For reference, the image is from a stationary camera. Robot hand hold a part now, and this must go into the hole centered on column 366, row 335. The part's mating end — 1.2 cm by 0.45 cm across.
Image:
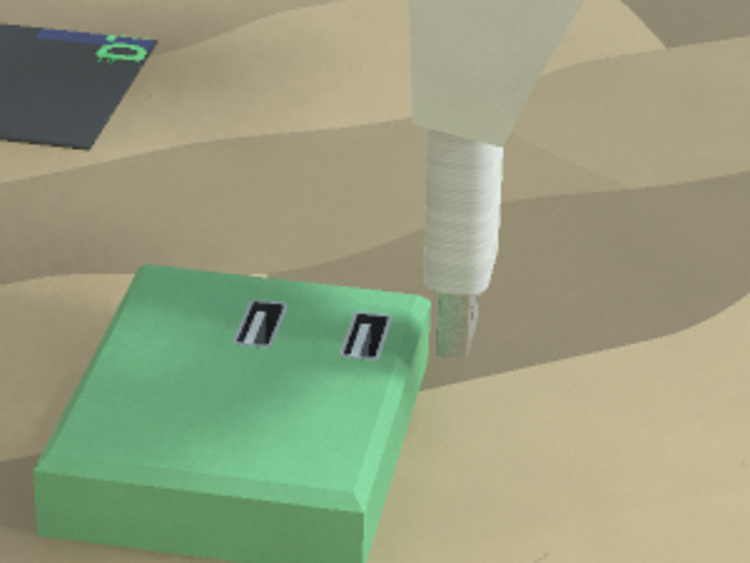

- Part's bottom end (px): (457, 337)
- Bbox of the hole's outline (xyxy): [342, 313, 388, 358]
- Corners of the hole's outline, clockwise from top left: (357, 313), (388, 317), (374, 358), (342, 354)
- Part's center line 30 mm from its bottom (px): (465, 158)
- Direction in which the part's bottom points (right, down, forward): [0.00, 0.77, 0.64]
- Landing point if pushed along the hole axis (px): (457, 346)
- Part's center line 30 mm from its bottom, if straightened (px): (469, 154)
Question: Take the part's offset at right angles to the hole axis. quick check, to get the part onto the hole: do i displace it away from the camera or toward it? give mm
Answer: away from the camera, 2 mm
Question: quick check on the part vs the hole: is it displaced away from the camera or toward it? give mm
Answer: toward the camera, 2 mm
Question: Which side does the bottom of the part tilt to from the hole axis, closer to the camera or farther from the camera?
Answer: Farther
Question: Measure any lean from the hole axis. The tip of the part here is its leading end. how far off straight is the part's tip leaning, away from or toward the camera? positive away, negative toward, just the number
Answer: +2°
